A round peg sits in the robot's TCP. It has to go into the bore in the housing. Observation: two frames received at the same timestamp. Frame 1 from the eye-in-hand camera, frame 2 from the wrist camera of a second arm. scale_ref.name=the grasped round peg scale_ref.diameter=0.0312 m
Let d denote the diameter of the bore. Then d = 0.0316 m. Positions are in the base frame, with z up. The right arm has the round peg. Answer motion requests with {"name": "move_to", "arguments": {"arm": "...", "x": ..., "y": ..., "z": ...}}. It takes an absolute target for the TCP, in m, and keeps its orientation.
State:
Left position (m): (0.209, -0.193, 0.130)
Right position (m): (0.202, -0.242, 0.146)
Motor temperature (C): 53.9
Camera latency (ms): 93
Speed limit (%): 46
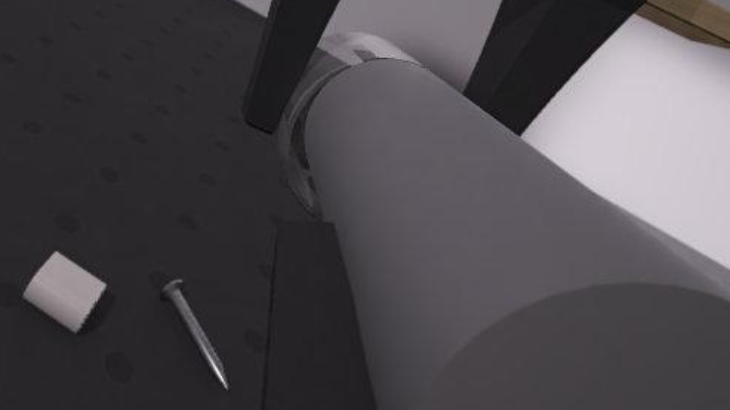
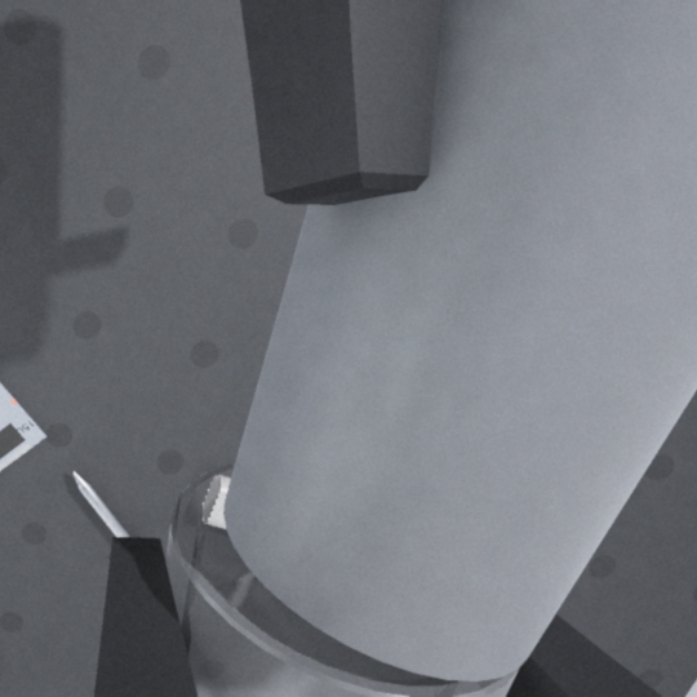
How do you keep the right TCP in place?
{"name": "move_to", "arguments": {"arm": "right", "x": 0.202, "y": -0.242, "z": 0.146}}

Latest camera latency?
93 ms
